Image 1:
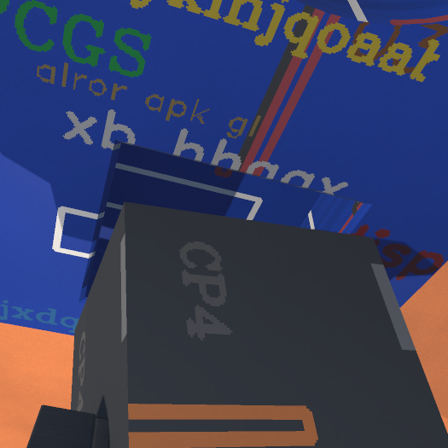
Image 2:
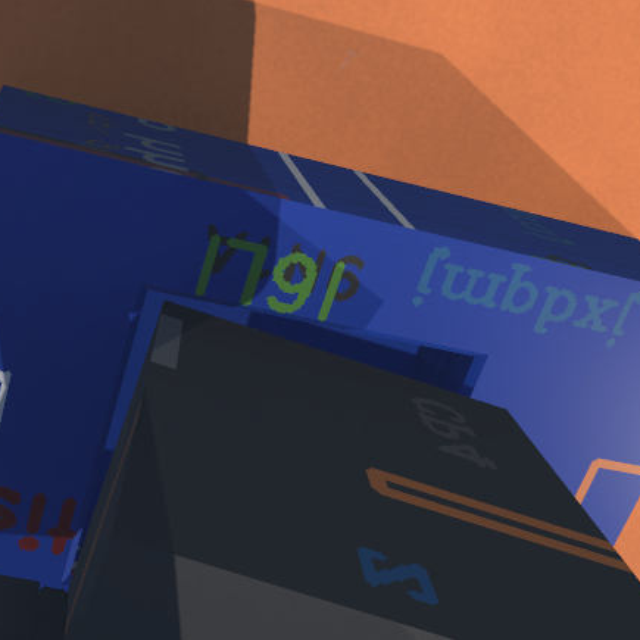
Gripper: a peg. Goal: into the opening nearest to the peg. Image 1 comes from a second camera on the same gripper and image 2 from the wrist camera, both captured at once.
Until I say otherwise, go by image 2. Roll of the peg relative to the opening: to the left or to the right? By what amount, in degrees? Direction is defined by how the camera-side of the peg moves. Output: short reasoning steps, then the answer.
Across its leading end, its midline runs from (111, 459) to (439, 560)
Matched to the opening, that would run from (108, 467) to (442, 552)
So it's rolled about 3° to the right
Answer: 3° right
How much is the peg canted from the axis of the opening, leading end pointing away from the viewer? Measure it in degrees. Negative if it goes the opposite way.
10
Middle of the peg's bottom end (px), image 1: (209, 288)
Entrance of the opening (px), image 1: (208, 259)
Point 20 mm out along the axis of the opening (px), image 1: (207, 352)
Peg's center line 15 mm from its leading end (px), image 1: (220, 370)
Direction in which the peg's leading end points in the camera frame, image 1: [-0.09, -0.80, 0.60]
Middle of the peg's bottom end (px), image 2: (277, 510)
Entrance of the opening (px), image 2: (268, 472)
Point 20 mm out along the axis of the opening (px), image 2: (302, 589)
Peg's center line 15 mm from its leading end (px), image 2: (286, 588)
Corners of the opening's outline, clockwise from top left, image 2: (147, 293), (478, 360), (367, 619), (69, 579)
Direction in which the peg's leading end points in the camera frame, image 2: [0.02, -0.23, 0.97]
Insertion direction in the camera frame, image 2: [-0.11, -0.37, 0.92]
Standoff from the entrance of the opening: 7.1 mm
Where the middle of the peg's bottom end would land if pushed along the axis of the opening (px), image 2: (266, 473)
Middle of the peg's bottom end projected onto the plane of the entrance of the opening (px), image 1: (209, 258)
